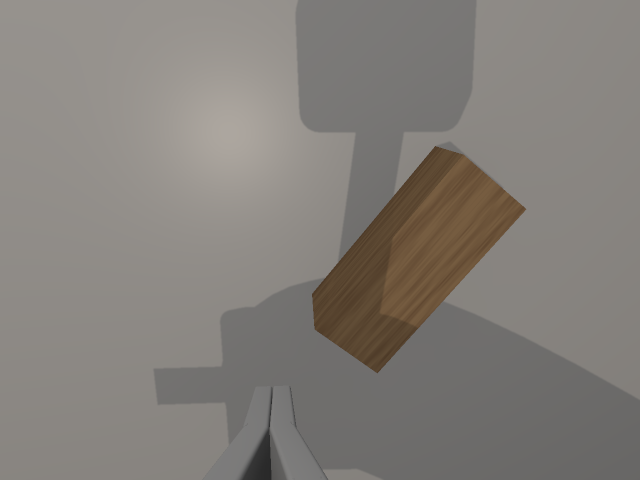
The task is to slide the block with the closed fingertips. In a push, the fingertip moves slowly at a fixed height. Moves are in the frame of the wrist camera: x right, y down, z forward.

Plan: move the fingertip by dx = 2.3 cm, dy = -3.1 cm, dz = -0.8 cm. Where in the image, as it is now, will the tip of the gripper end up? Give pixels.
(344, 327)

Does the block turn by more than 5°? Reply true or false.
false
